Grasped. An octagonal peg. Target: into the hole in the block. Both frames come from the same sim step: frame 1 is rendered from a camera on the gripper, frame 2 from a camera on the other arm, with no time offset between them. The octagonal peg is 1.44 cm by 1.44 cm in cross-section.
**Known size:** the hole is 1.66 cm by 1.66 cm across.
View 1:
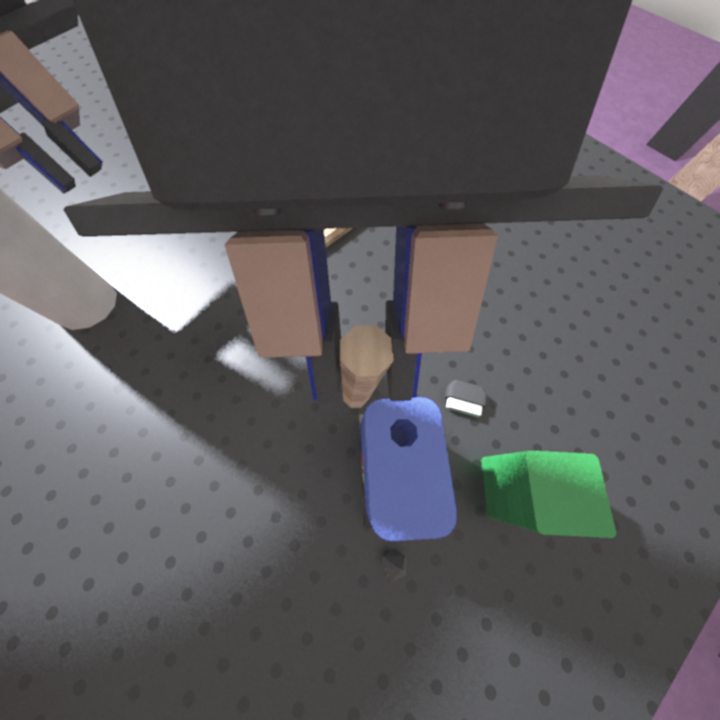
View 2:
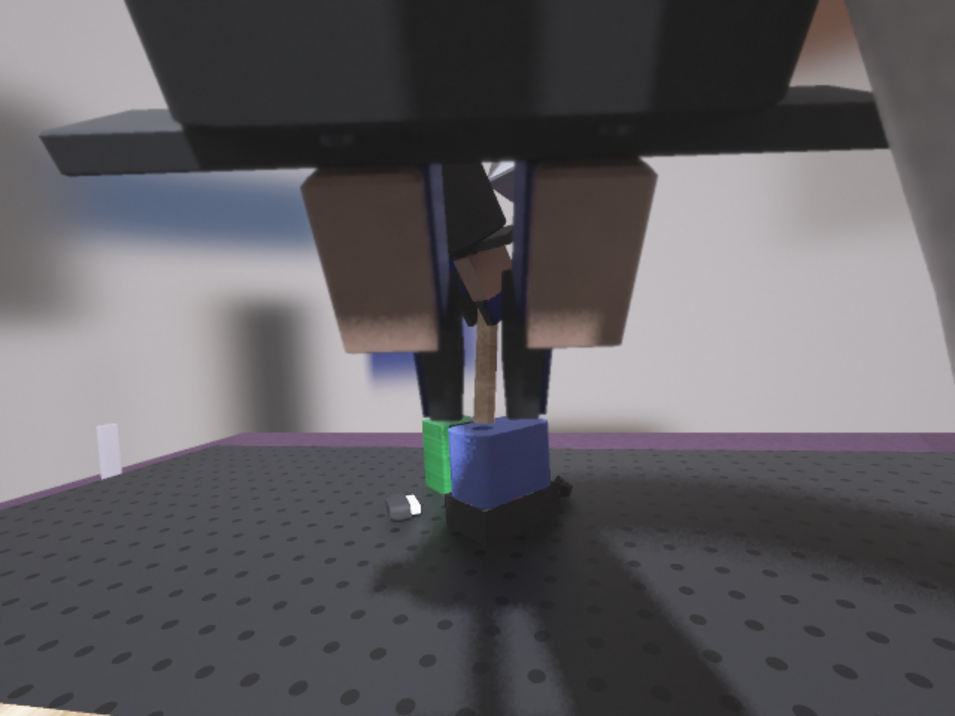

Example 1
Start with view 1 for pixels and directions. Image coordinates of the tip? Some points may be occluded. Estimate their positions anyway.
(355, 395)

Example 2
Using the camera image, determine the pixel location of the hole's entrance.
(403, 432)

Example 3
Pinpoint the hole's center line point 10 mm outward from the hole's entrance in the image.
(406, 430)

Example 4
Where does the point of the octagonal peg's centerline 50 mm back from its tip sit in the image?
(359, 380)

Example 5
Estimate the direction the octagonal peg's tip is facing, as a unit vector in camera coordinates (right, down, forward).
[-0.05, 0.25, 0.97]

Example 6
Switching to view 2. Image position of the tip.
(483, 422)

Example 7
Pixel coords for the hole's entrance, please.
(482, 428)

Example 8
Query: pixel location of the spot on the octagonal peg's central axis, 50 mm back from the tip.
(486, 351)

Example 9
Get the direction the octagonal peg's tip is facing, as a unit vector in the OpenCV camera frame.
[-0.04, 1.00, -0.05]

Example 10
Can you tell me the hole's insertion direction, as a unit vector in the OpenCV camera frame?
[0.06, 1.00, 0.04]

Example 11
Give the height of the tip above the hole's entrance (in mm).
12 mm

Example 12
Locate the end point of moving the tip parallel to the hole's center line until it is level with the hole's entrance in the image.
(484, 438)

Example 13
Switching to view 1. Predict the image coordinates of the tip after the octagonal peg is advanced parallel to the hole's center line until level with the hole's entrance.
(355, 399)

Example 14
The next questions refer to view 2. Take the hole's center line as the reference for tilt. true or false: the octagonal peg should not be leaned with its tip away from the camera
false

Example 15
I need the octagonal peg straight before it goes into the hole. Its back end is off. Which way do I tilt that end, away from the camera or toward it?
Toward the camera.

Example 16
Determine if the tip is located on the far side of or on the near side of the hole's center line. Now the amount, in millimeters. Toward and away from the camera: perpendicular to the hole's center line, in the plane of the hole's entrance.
near side, 36 mm

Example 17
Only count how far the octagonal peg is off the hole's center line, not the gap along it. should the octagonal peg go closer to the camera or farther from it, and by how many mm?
farther from the camera, 36 mm

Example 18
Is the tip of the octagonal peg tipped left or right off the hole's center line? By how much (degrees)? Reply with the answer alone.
left, 5°

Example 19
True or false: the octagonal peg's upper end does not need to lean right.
true

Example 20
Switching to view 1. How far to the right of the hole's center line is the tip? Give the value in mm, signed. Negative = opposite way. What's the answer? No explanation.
-30

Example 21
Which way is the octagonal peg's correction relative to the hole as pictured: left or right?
Right

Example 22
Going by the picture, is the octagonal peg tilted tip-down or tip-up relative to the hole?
tip-up

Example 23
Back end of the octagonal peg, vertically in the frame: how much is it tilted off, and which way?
8°, down
